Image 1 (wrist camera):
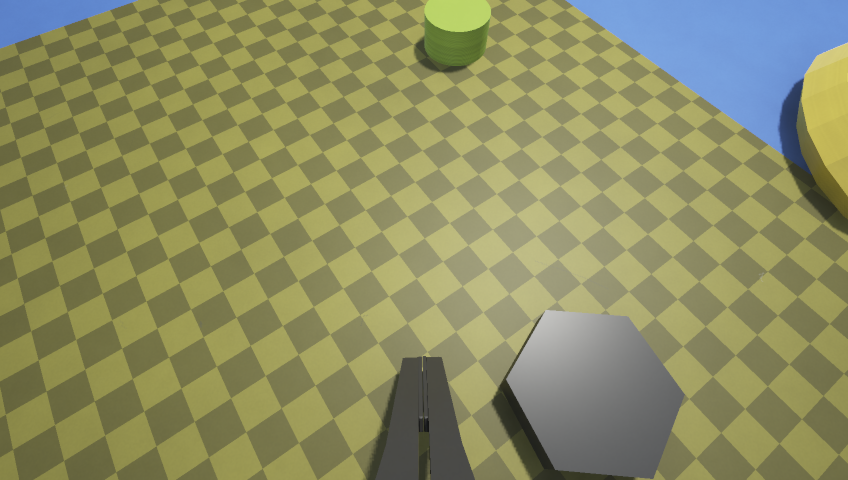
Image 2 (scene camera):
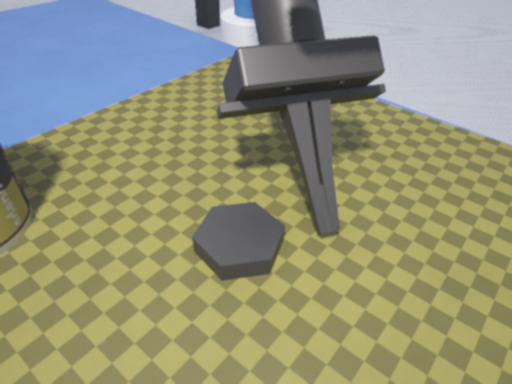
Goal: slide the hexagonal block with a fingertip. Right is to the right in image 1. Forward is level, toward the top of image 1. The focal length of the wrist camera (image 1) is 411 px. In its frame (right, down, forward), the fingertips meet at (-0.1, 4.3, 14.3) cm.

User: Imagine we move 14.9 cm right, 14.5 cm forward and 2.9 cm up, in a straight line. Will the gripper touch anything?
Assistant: No.

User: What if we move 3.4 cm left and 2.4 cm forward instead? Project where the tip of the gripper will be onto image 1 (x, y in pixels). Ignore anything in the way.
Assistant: (331, 296)

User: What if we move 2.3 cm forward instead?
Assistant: (422, 299)

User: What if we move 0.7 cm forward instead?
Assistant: (422, 341)

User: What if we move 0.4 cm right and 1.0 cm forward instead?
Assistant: (432, 334)
